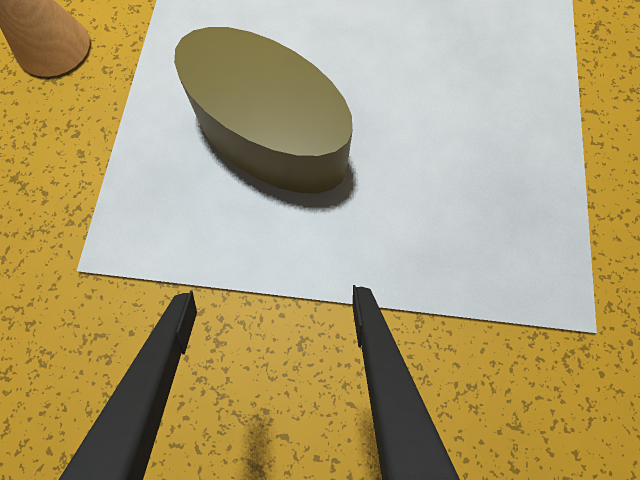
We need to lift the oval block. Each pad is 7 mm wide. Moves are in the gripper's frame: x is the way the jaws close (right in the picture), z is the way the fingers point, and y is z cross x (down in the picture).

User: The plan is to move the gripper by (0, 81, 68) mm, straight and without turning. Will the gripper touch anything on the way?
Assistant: Yes

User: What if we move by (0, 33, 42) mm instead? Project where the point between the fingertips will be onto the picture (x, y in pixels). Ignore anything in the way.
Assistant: (286, 295)

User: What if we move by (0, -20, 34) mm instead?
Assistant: (275, 175)

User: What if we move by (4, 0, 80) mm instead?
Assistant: (294, 173)

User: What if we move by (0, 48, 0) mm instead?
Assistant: (285, 415)
